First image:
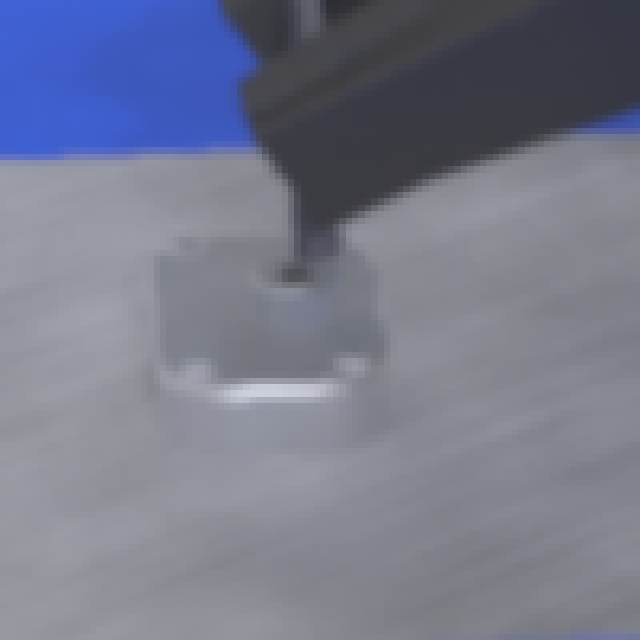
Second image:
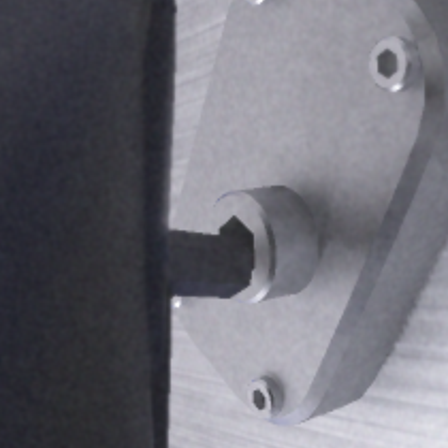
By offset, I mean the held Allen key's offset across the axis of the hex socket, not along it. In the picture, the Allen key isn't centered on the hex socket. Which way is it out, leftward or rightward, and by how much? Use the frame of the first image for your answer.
Rightward, 2.7 mm
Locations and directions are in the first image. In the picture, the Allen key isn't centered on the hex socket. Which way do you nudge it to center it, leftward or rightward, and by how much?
Leftward, 2.7 mm
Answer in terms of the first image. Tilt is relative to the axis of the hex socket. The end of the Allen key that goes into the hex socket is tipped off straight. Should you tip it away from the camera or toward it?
away
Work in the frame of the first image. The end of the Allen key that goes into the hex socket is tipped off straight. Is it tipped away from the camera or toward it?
toward
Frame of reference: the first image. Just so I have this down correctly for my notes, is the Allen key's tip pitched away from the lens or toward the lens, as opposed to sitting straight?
Toward
